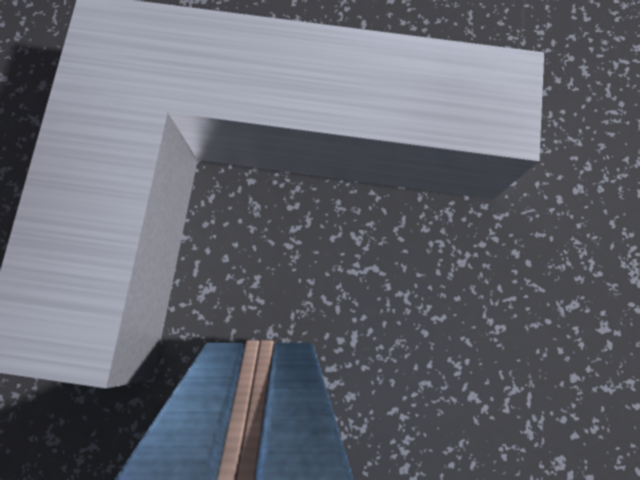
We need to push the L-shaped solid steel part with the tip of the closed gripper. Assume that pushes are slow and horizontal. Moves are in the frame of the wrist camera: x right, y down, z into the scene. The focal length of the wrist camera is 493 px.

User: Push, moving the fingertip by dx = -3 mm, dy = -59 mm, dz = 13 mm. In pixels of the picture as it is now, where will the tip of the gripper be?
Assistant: (256, 79)

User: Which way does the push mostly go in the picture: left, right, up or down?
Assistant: up

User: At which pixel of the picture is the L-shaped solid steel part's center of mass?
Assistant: (235, 152)

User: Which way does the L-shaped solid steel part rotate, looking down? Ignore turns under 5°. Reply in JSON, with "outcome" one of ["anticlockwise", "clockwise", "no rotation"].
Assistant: {"outcome": "anticlockwise"}
